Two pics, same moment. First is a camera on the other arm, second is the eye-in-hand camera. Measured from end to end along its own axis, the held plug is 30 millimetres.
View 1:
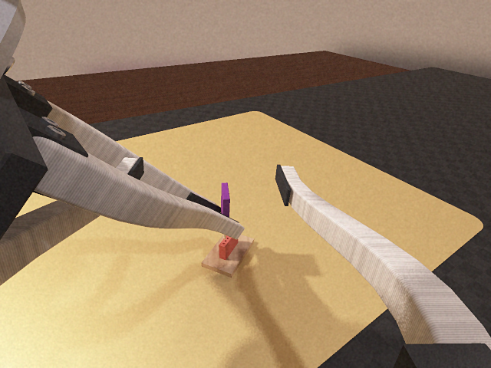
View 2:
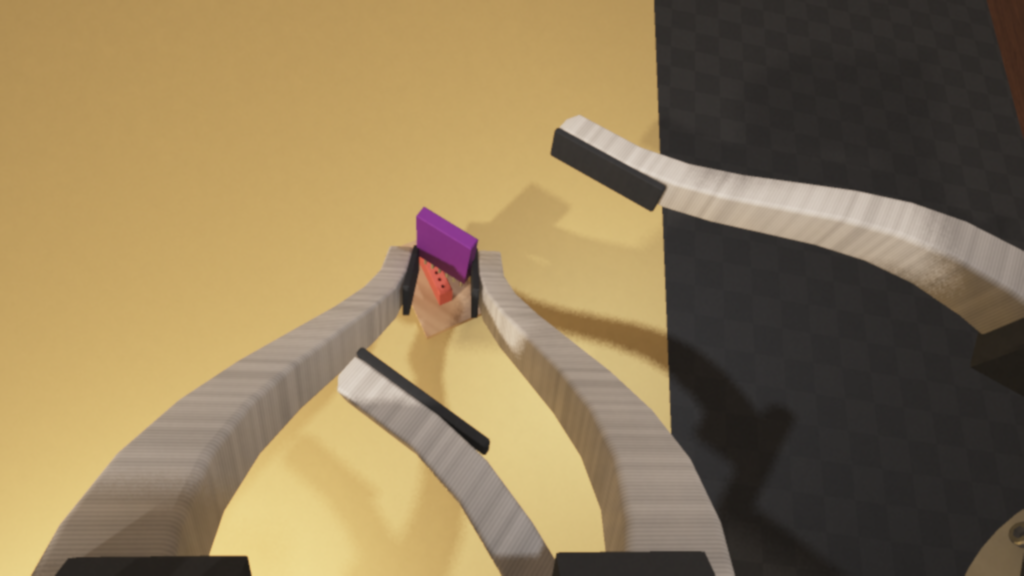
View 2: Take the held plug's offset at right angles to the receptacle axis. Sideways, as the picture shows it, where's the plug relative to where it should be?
Too far right
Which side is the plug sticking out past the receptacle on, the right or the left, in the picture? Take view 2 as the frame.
right
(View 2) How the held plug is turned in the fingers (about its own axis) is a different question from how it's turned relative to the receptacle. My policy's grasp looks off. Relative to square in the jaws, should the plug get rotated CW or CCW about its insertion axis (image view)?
CCW
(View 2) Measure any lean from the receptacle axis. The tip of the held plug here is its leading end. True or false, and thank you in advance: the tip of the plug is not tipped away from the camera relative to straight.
True
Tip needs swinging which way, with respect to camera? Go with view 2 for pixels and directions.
Away from the camera.
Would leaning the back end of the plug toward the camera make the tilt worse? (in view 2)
No
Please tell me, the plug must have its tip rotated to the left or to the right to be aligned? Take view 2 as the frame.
To the right.
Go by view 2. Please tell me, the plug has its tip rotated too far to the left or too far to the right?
Too far to the left.
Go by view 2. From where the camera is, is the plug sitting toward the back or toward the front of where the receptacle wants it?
front
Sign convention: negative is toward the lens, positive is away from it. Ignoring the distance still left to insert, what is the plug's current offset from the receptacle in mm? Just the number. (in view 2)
-5.2
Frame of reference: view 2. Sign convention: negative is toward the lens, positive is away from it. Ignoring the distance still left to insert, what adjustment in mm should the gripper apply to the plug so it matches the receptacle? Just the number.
5.2
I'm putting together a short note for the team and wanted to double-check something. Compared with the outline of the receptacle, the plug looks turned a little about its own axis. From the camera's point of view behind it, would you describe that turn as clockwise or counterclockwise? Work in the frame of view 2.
Counterclockwise
